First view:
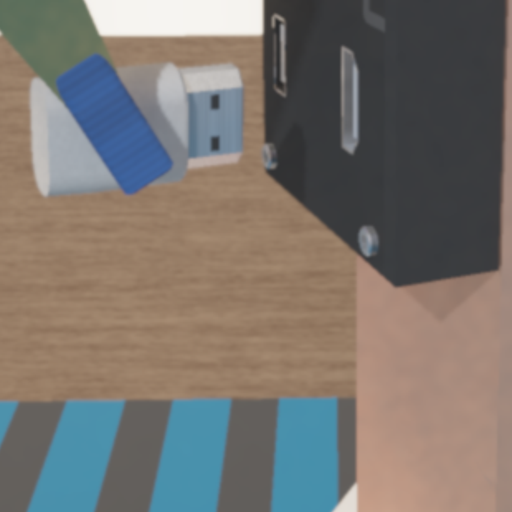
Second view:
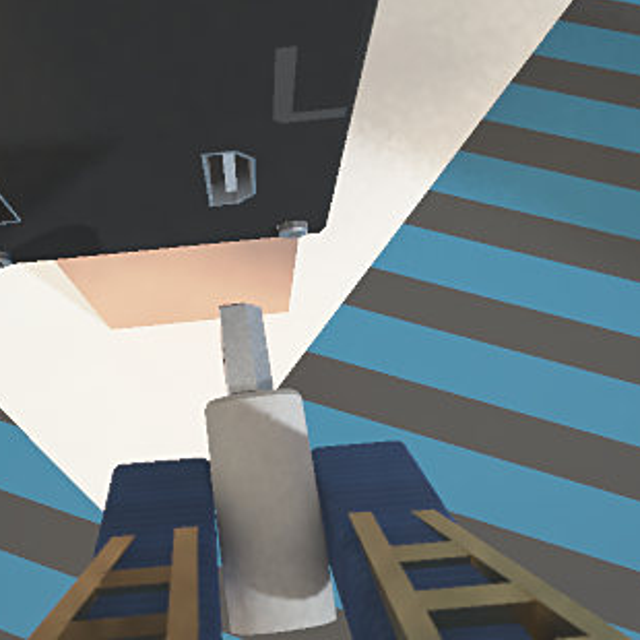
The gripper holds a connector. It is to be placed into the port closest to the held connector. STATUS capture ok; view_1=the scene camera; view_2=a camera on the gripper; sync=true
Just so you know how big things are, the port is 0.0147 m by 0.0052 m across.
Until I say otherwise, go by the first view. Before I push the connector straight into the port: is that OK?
No. Tilt the connector's back end 2° away from the camera, pivoting on its tip. Turn it 3° counterclockwise, as seen from its back end. Move the connector 0.8 mm toward the camera. Then push it straight in.

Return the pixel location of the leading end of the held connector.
(238,114)

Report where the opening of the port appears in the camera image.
(350,102)

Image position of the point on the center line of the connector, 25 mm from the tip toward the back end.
(64,134)

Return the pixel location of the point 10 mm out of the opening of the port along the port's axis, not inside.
(285,109)

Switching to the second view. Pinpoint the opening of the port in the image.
(230,179)

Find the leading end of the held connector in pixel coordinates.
(239,319)

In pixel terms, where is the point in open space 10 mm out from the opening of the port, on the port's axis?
(239,258)

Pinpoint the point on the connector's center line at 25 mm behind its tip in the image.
(275,578)

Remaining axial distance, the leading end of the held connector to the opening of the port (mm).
17.0 mm

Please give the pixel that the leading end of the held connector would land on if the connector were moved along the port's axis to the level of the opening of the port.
(224,180)

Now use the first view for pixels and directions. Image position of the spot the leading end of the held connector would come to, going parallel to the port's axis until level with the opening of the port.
(348,102)
